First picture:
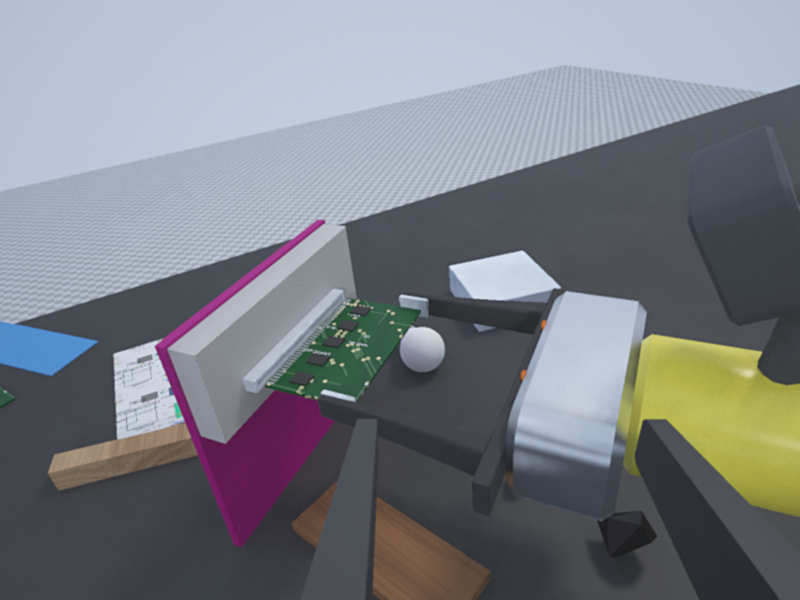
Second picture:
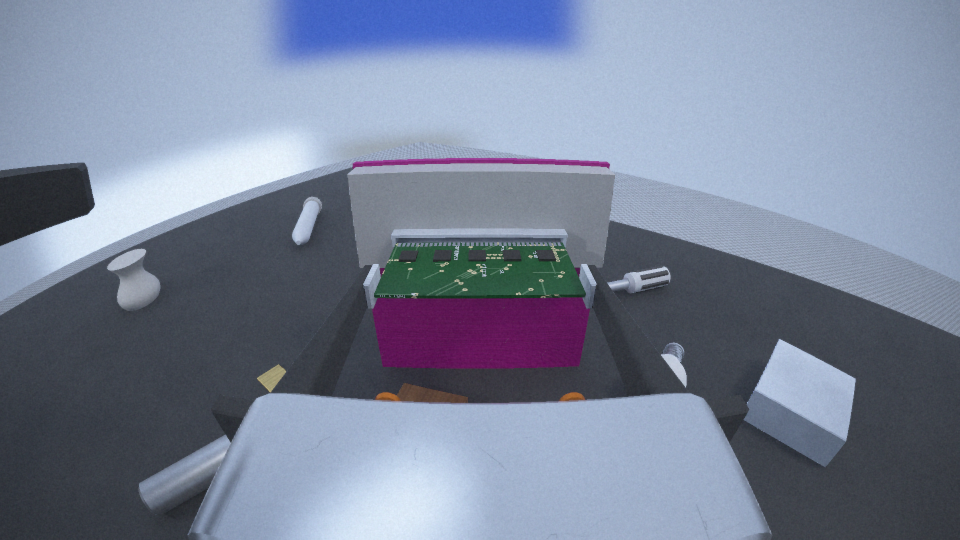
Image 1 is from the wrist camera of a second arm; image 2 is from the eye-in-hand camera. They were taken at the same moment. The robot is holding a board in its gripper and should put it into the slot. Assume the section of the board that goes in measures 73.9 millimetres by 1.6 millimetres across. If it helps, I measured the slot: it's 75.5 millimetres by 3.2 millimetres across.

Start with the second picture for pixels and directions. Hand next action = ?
It's lined up and straight, so guide it straight in.

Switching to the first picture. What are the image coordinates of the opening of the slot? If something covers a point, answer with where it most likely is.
[304, 336]

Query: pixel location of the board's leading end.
[309, 337]

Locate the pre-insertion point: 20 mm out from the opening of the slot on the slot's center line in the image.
[340, 343]

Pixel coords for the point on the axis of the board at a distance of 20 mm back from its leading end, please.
[345, 345]

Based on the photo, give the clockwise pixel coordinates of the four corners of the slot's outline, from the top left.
[342, 294], [343, 299], [259, 387], [257, 382]

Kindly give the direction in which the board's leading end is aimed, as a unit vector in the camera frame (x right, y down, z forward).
[-0.91, -0.14, 0.39]

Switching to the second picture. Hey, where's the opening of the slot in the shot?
[479, 240]

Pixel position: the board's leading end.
[479, 243]

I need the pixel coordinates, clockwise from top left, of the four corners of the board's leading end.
[399, 242], [559, 242], [558, 245], [399, 246]

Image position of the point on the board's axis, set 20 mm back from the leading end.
[479, 264]

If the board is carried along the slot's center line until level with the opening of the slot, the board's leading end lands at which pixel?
[479, 241]

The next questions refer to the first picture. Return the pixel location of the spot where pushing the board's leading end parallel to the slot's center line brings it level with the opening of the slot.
[304, 336]
